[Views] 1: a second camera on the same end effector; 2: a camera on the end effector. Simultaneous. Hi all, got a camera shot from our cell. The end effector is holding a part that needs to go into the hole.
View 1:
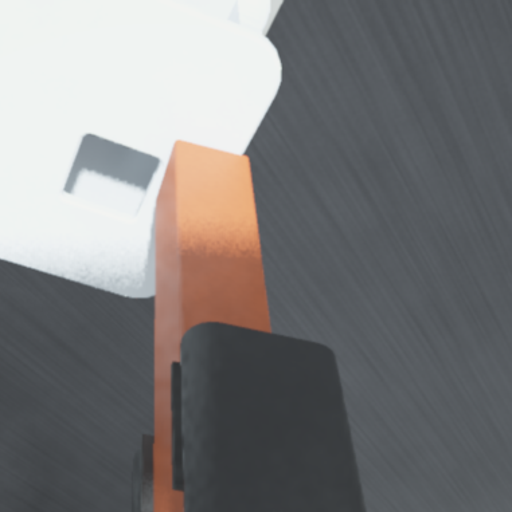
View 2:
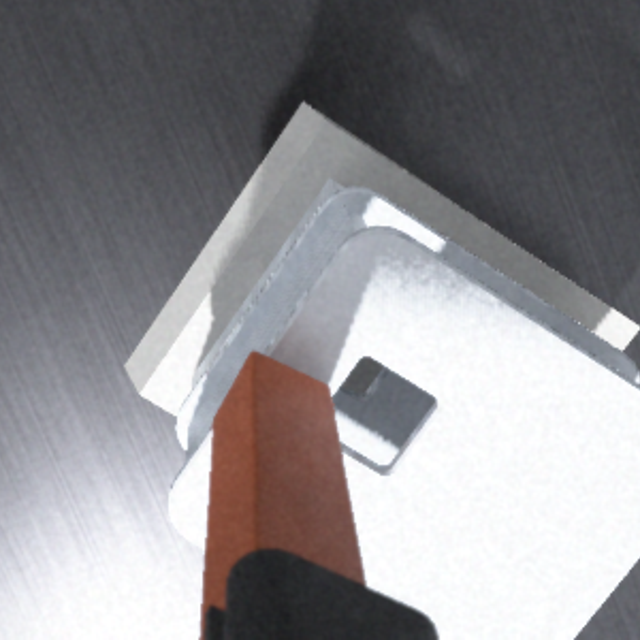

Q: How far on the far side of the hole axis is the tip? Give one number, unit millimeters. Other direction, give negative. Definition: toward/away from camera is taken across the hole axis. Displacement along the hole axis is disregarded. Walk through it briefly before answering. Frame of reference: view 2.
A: View 2: tip at (271, 403), hole at (376, 415)
View 1: tip at (201, 179), hole at (110, 180)
Let g be the gap along the axis, d the offset away from view 2's camera, and s the offset to the right in view 2
s ≈ -10.8 mm
In view 2 it looks -4.5 mm out along the axis: 0.49 g + 0.87 d + 0.09 s = -4.5
In view 1 it looks -1.3 mm out along the axis: 0.58 g - 0.7 d + 0.42 s = -1.3
Solving: g = 0.4 mm, d = -4.3 mm
So: -4.3

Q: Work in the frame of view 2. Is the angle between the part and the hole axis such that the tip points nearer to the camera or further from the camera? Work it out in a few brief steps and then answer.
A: If it were straight, the part would be seen about 27° from end-on
It's seen about 29° from end-on
Its back end leans 29 - 27 = 2° further from the camera, so its tip points nearer to the camera
So: Nearer

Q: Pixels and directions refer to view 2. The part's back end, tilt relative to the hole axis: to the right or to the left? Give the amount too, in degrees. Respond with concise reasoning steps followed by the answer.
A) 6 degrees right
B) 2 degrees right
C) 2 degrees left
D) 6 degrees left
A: Tip at (271, 403)
20 mm back along its center line: (278, 521)
If it were straight, that would be at (283, 514)
The difference has a component of 6.7 px to the left
At about 11.64 px/mm, that's 6.7 / 11.64 = 0.6 mm
Its back end leans asin(0.6 / 20) = 2° that way, so its tip points to the right
So: C

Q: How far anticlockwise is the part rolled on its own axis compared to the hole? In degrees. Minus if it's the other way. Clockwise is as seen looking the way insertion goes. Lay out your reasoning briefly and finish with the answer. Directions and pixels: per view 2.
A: Across its tip, its midline runs from (231, 384) to (311, 421)
Matched to the hole, that would run from (233, 380) to (308, 425)
So it's rolled about 6° anticlockwise
So: 6
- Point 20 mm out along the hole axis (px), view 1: (101, 284)
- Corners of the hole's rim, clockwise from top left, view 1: (84, 133), (163, 161), (134, 223), (59, 198)
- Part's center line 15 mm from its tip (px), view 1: (205, 251)
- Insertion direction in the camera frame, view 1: [0.01, -0.76, 0.64]
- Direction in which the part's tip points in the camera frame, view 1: [0.00, -0.74, 0.67]
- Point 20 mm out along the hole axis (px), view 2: (414, 528)
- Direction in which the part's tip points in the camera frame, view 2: [-0.01, -0.23, 0.97]
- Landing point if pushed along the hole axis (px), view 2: (271, 401)
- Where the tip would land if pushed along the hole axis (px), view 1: (201, 177)
